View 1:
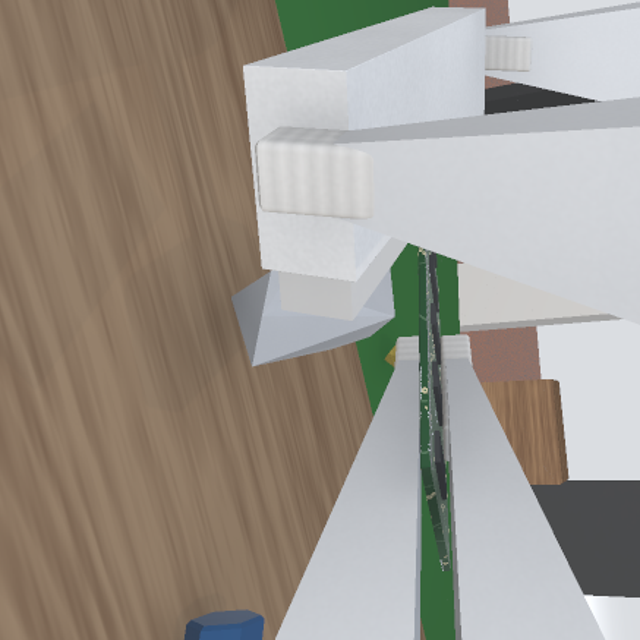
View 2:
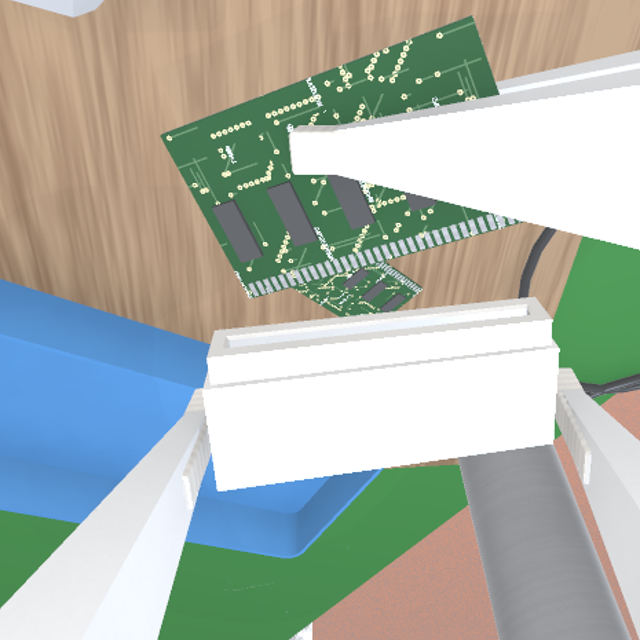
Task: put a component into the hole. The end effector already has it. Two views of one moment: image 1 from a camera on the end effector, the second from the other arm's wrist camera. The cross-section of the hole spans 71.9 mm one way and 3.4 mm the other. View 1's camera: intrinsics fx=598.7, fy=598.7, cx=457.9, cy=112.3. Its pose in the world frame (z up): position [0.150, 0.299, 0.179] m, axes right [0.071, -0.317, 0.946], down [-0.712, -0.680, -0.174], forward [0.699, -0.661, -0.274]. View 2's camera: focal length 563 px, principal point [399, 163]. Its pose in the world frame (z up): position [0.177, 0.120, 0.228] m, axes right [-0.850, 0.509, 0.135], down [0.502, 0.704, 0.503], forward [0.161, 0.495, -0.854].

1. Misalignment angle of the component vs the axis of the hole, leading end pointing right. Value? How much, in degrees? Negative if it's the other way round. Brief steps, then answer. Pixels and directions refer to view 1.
Leading end at [422, 287]
30 mm back along its center line: [435, 371]
If it were straight, that would be at [424, 409]
The difference has a component of 12.4 px right
At about 4.41 px/mm, that's 12.4 / 4.41 = 2.8 mm
Its rear end leans asin(2.8 / 30) = 5° that way, so its leading end points left
=> -5
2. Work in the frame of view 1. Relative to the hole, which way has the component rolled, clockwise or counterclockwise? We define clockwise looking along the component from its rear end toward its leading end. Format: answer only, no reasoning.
clockwise
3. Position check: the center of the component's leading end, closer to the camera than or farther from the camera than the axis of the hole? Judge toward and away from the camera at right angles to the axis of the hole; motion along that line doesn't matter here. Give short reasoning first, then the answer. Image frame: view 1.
View 1: leading end at [422, 287], hole at [408, 202]
View 2: leading end at [386, 259], hole at [383, 324]
Let g be the gap along the axis, d the offset away from view 1's camera, and s the offset to the right in view 1
s ≈ 2.5 mm
In view 1 it looks 17.5 mm out along the axis: 0.92 g - 0.4 d = 17.5
In view 2 it looks 1.1 mm across the axis (right is positive): -0.98 d - 0.22 s = 1.1
Solving: g = 18.3 mm, d = -1.7 mm
=> closer
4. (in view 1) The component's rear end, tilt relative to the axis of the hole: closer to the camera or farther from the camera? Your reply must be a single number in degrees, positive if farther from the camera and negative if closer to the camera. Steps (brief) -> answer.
Leading end at [422, 287]
30 mm back along its center line: [435, 371]
If it were straight, that would be at [424, 409]
The difference has a component of 30.9 px farther from the camera
At about 3.11 px/mm, that's 30.9 / 3.11 = 9.9 mm
Its rear end leans asin(9.9 / 30) = 19° that way, so its leading end points closer to the camera
=> 19
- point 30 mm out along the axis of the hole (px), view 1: [411, 332]
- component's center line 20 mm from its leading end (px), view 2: [350, 181]
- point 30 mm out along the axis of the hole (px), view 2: [379, 206]
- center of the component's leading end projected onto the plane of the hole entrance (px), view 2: [388, 331]
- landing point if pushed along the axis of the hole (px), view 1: [421, 205]
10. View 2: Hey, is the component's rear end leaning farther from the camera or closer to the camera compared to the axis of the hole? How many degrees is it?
1° closer
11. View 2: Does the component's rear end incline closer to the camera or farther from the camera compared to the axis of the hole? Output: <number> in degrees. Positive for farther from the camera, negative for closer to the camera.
-1
